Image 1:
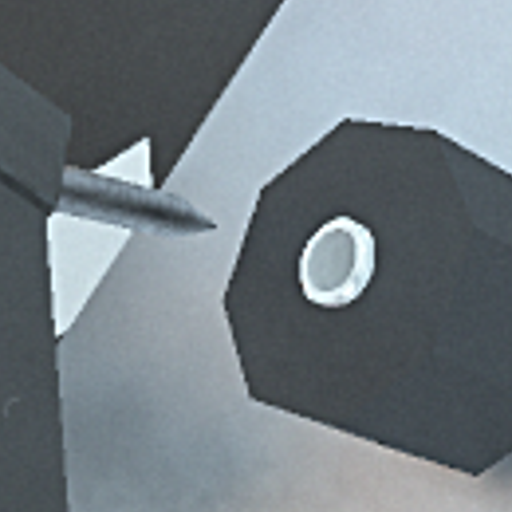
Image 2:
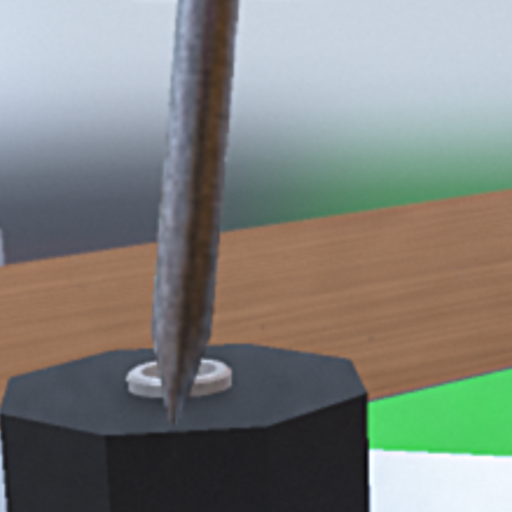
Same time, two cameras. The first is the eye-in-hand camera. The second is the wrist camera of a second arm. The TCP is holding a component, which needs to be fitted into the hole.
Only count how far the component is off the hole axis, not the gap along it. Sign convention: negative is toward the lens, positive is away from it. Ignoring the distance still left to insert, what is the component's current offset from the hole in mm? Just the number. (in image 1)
23
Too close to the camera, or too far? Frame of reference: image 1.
Too far.
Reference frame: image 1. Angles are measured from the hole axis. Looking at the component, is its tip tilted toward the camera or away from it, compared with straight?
away
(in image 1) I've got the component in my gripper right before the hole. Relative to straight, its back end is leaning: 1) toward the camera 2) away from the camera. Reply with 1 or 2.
1
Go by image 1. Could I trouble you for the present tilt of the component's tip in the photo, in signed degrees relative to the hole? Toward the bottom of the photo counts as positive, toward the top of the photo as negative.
-6°
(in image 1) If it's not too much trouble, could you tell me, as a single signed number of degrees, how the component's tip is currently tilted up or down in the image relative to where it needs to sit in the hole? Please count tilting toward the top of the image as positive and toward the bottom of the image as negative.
+6°
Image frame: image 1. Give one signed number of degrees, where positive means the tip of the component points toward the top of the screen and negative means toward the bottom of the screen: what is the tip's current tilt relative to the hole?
6
